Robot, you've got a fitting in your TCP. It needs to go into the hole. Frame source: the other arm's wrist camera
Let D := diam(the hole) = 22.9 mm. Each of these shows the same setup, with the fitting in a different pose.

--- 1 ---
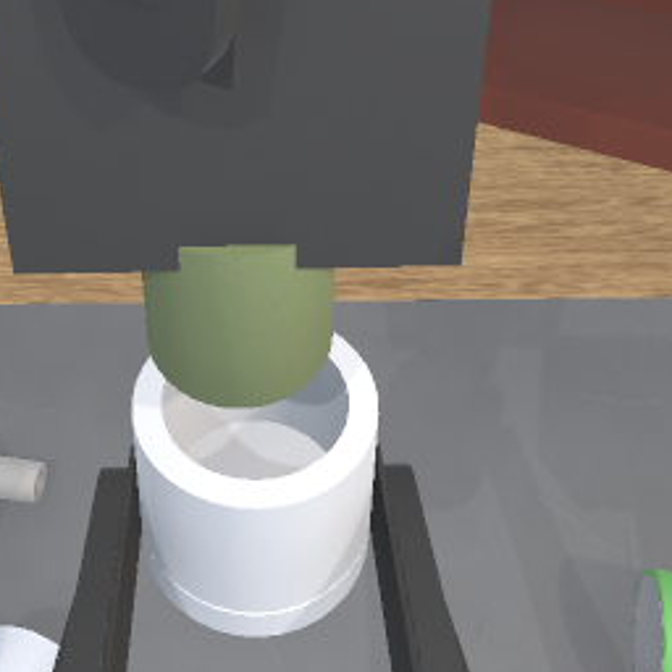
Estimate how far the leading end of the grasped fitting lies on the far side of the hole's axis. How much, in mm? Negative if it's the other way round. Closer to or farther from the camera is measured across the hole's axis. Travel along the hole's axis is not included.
-3

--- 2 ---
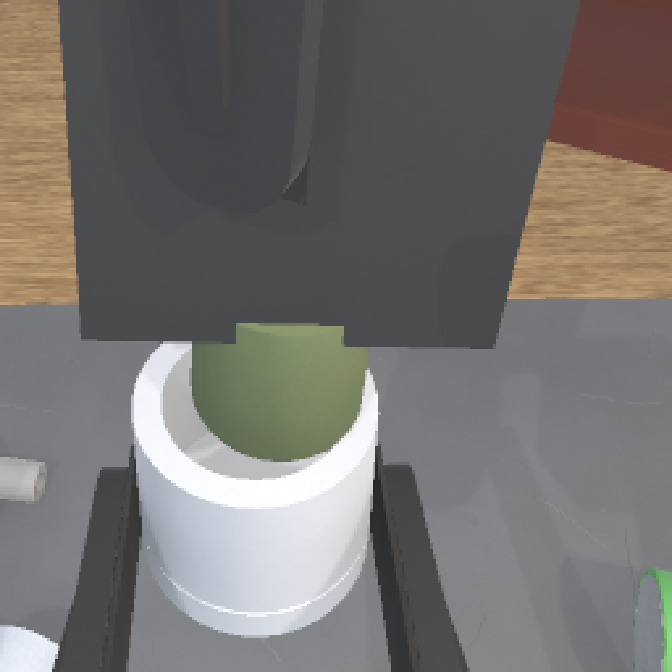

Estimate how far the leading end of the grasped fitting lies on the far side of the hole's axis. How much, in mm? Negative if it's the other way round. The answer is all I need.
0

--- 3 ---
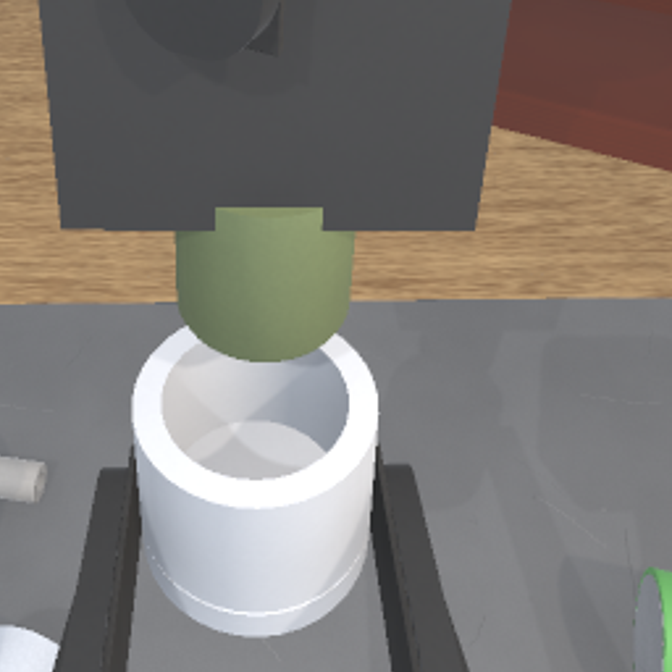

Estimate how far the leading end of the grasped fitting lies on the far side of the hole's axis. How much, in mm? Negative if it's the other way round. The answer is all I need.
5

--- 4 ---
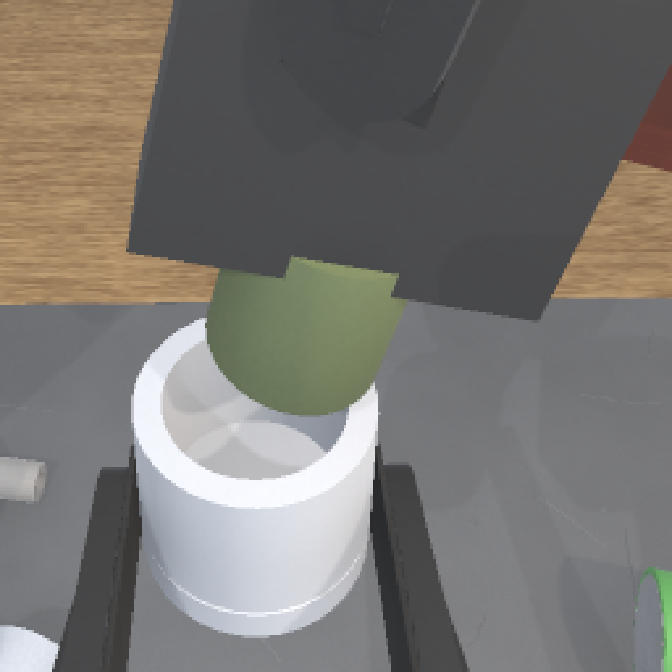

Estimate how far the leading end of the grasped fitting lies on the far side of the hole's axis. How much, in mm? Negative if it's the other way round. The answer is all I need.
0

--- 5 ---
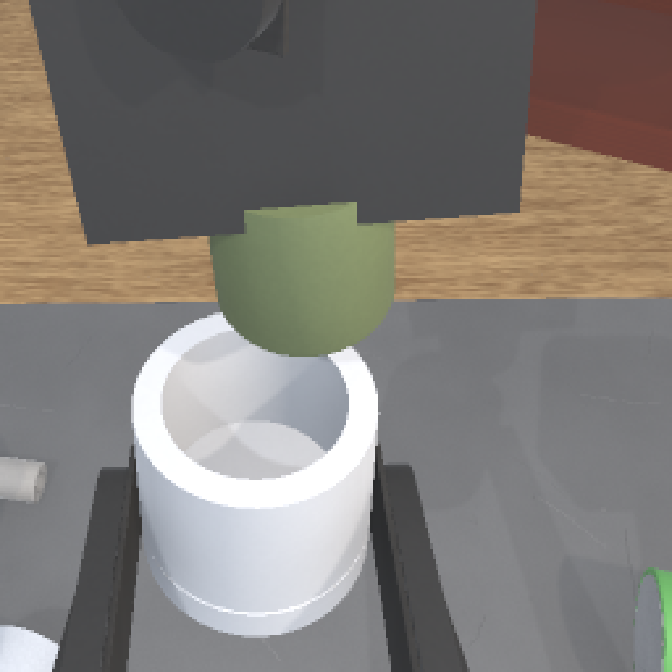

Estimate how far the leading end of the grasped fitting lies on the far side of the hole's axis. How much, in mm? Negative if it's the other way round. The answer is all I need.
3

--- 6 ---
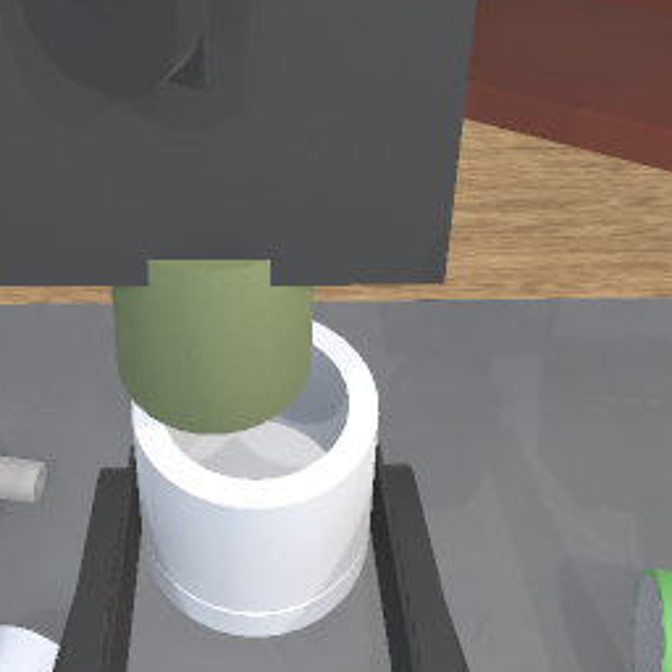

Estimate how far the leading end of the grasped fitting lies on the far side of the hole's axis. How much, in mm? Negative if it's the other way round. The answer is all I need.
-7

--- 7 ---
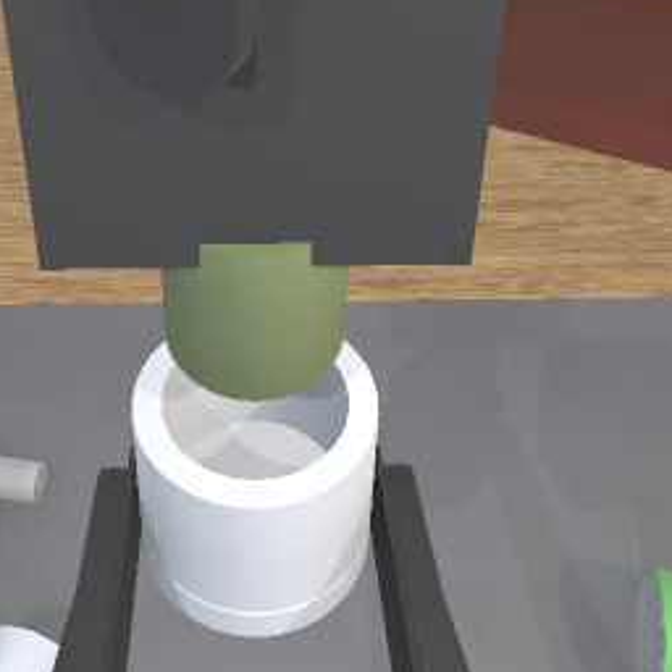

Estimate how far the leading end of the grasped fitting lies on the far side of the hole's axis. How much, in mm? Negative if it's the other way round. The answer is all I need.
0

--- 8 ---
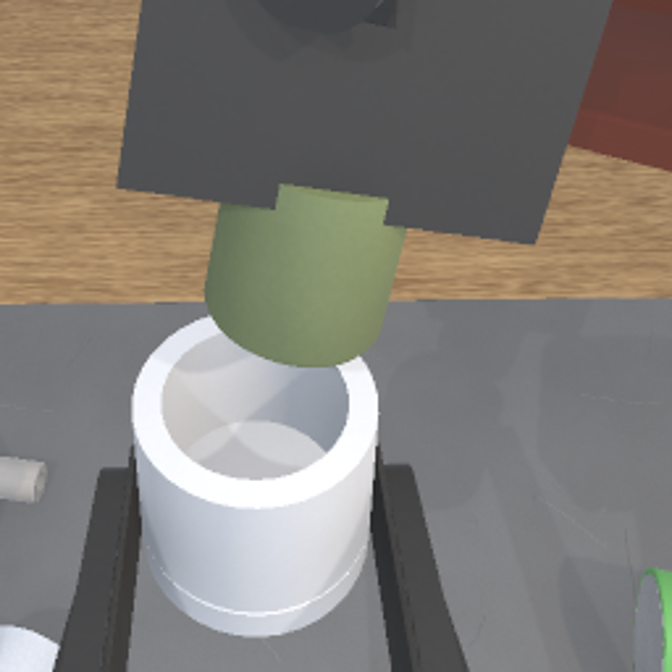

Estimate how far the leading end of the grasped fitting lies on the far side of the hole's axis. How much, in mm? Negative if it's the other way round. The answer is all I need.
1
